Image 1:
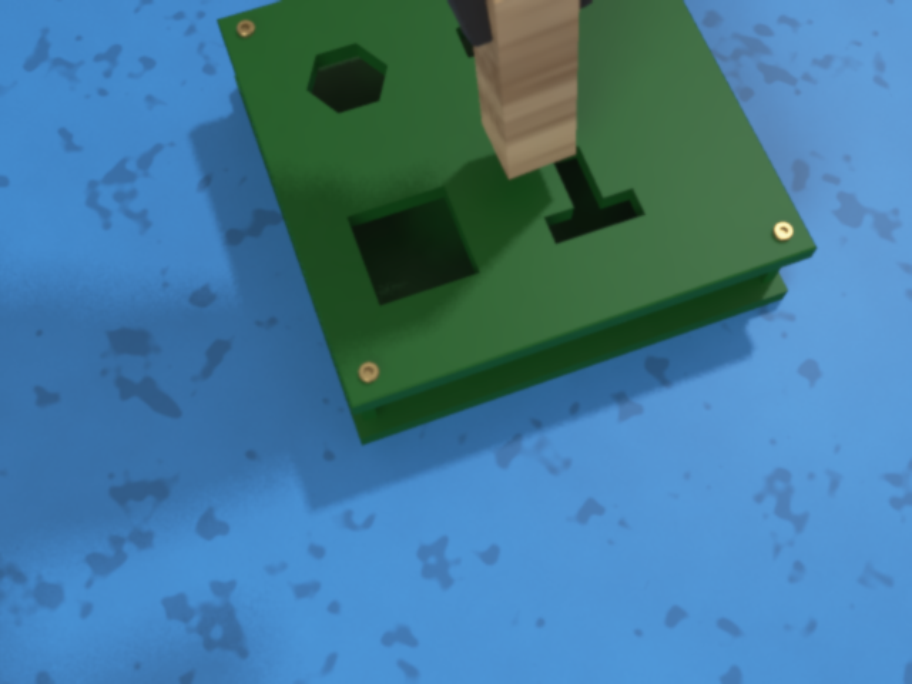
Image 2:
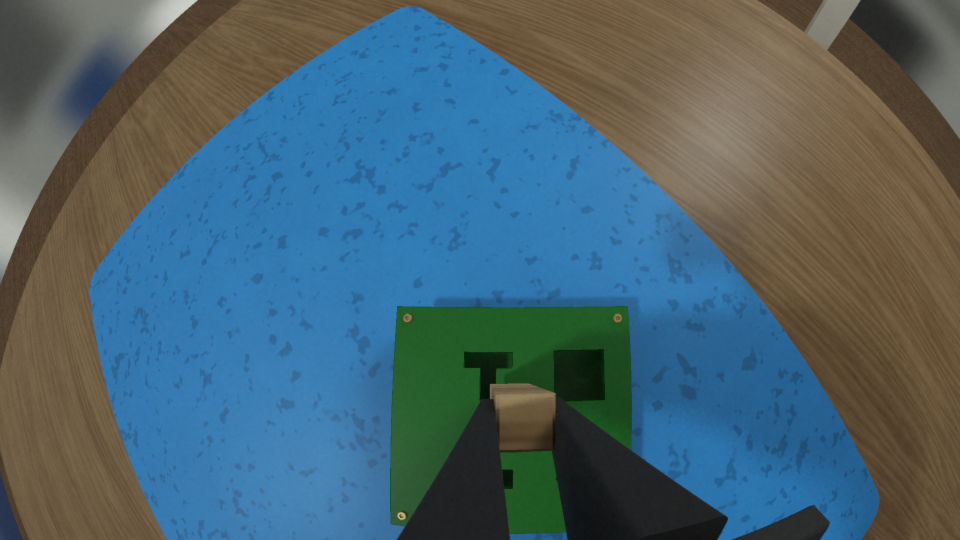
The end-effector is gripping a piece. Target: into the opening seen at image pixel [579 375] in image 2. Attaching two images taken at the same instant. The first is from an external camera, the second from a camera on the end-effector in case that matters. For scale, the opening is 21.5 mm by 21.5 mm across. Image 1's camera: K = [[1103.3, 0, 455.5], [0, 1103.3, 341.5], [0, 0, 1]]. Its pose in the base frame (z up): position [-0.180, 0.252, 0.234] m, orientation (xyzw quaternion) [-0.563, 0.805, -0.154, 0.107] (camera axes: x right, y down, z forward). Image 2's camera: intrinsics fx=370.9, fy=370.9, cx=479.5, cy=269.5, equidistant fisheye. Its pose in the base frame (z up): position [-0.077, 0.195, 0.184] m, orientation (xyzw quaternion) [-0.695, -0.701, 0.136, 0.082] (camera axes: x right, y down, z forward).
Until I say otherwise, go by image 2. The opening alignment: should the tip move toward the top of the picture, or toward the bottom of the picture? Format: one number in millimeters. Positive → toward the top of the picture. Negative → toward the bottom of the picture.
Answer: 9.6

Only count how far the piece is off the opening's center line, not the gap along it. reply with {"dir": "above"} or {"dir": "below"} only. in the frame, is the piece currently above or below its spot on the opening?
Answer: {"dir": "below"}

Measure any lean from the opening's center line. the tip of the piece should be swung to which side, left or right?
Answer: right

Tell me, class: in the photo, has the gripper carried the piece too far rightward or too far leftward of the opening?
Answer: It has carried it too far leftward.

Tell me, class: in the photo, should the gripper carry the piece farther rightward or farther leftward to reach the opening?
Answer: It should carry it farther rightward.

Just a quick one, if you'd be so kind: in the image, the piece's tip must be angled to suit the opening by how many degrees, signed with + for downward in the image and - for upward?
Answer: +3°
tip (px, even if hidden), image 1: (528, 141)
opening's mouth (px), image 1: (412, 244)
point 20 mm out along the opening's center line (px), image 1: (408, 196)
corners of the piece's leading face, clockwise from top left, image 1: (487, 127), (545, 106), (569, 154), (511, 176)
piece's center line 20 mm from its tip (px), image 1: (525, 82)
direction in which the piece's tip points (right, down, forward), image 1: [0.09, 0.39, 0.92]
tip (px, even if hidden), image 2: (508, 402)
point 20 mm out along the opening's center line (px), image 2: (589, 373)
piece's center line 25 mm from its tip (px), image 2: (514, 409)
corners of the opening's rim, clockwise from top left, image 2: (553, 350), (603, 349), (604, 400), (553, 402)
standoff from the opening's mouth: 8.2 mm
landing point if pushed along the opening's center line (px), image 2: (508, 401)
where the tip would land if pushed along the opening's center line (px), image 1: (526, 161)

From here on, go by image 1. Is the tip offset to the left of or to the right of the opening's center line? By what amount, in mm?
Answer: 23.2 mm right
